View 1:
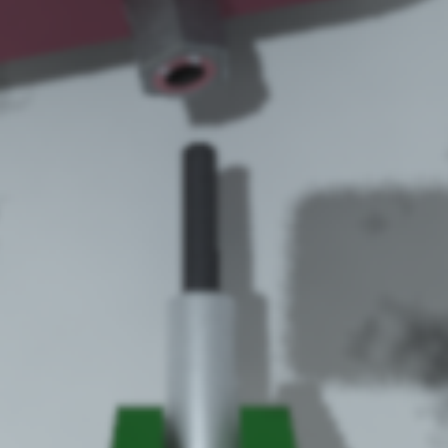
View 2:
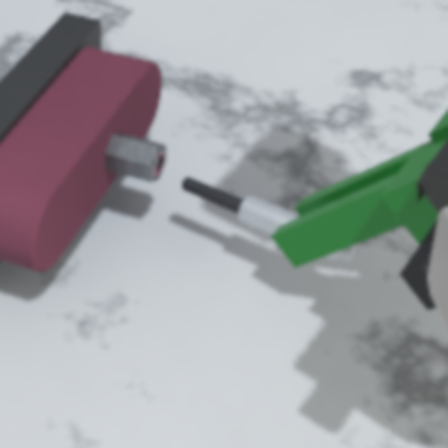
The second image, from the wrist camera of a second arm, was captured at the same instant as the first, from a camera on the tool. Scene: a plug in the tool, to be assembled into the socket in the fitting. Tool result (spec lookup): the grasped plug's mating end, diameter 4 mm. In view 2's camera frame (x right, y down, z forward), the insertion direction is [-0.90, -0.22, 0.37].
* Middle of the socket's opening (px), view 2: (159, 163)
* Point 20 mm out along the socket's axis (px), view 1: (221, 244)
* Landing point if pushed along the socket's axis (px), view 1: (187, 96)
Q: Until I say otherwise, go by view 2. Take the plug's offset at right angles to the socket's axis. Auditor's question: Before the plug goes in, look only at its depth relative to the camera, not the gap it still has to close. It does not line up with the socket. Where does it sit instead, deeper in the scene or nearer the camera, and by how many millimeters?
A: Deeper in the scene, 3.1 mm
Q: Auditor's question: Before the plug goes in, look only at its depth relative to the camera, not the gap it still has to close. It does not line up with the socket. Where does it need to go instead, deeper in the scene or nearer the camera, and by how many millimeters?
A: Nearer the camera, 3.1 mm
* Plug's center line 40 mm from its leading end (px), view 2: (326, 243)
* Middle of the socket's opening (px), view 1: (184, 75)
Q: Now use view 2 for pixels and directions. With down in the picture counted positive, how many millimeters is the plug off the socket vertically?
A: 3.0 mm
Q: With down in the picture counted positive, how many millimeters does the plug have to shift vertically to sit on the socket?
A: -3.0 mm
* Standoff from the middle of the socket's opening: 6.6 mm
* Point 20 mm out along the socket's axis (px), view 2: (233, 183)
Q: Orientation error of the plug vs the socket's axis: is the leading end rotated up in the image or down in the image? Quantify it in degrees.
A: Up, 7 degrees
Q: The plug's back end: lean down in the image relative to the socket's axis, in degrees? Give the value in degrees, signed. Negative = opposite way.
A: 7
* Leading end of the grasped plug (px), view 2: (183, 182)
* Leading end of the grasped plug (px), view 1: (199, 147)
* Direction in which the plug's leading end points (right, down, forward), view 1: [0.02, -0.95, 0.31]
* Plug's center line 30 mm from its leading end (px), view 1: (202, 418)
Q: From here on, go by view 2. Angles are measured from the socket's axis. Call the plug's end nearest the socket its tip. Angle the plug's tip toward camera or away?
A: toward
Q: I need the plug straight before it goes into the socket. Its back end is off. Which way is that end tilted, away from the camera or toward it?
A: Toward the camera.
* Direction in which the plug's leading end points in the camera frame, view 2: [-0.81, -0.32, 0.49]
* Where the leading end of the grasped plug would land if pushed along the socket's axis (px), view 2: (160, 176)
